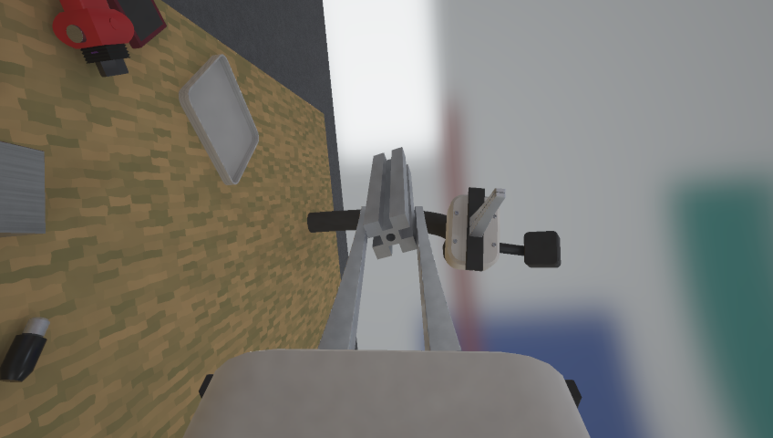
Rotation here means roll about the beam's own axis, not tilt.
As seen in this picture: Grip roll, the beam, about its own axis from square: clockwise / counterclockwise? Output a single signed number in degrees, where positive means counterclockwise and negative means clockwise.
18

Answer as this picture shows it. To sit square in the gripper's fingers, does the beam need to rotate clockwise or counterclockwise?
Clockwise

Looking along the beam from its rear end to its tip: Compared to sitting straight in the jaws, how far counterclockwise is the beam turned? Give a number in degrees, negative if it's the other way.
18

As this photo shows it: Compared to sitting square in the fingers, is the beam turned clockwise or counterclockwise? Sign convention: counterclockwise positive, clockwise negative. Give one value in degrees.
18
